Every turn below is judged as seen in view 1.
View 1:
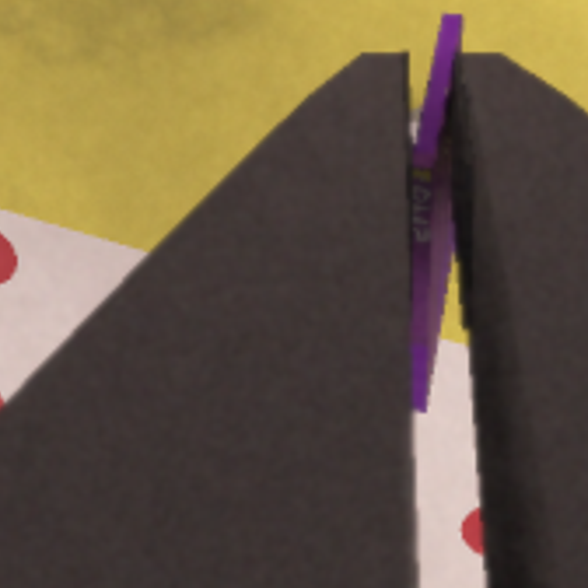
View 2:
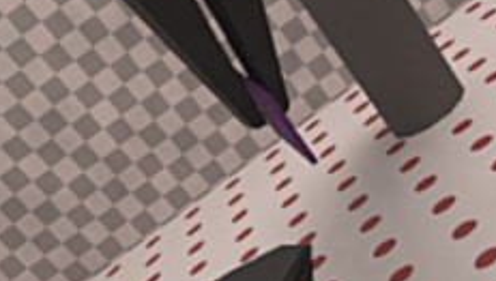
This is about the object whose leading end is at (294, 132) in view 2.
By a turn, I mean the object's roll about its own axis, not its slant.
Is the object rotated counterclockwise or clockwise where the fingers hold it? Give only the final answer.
Clockwise
